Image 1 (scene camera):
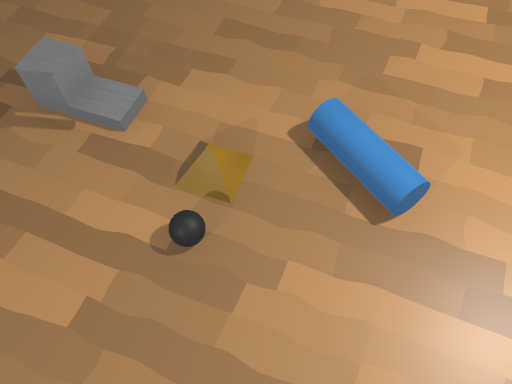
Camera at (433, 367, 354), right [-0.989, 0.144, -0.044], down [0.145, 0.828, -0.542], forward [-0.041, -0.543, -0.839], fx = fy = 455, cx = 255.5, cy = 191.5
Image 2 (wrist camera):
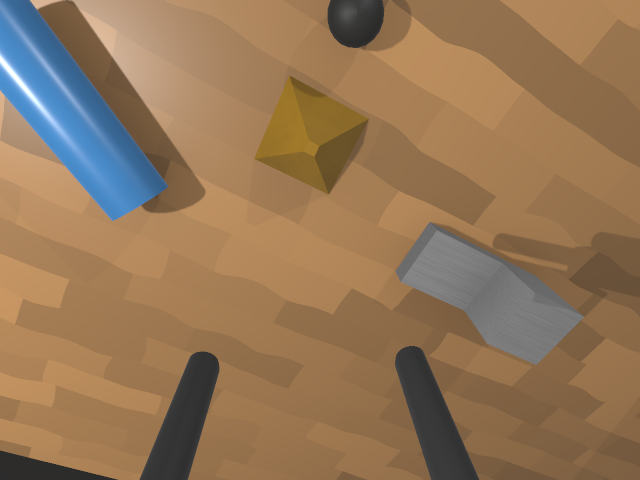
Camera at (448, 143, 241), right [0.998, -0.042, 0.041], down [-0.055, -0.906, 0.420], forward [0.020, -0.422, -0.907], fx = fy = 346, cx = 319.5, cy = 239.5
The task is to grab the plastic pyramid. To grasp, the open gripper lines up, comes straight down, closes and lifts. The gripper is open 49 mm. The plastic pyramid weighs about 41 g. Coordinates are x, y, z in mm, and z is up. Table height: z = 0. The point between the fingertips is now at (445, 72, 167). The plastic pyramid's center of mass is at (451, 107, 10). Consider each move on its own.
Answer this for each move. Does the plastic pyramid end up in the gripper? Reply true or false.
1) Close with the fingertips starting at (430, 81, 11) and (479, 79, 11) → false
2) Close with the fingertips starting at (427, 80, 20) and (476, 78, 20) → false
